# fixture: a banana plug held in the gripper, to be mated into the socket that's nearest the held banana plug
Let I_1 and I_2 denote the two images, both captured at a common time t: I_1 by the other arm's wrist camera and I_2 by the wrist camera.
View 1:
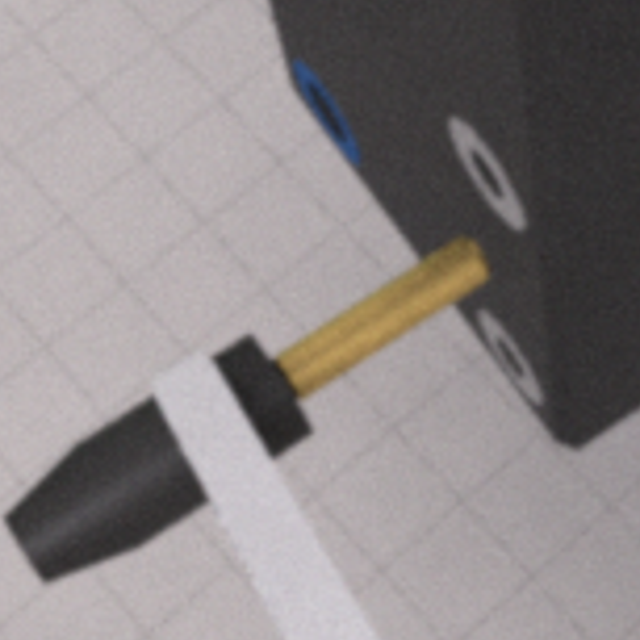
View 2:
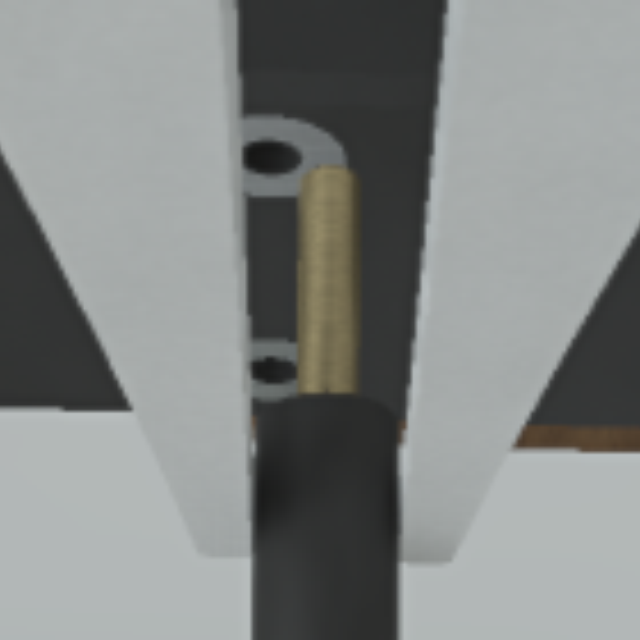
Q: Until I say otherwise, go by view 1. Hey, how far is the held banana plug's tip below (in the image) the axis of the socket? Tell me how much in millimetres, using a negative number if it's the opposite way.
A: 4.9
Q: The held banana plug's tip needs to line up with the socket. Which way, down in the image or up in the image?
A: up
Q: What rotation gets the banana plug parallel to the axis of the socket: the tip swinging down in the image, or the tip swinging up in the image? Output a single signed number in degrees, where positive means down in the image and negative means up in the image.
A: 0
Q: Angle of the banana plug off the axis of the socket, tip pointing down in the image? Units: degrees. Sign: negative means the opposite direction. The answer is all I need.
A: 0
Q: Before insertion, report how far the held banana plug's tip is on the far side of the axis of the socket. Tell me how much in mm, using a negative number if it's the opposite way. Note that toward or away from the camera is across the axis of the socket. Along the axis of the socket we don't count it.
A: 2.4
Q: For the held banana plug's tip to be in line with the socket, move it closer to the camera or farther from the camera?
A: closer
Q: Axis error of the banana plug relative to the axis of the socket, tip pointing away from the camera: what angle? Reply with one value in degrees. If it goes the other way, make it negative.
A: -1
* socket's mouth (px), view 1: (487, 173)
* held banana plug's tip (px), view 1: (479, 254)
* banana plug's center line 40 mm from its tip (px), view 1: (25, 549)
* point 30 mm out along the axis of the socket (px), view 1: (148, 389)
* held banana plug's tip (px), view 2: (330, 175)
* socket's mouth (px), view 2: (269, 157)
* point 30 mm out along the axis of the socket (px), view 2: (252, 570)
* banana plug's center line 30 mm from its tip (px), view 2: (325, 602)
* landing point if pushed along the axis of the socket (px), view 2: (331, 130)
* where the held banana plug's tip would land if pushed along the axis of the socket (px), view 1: (516, 230)
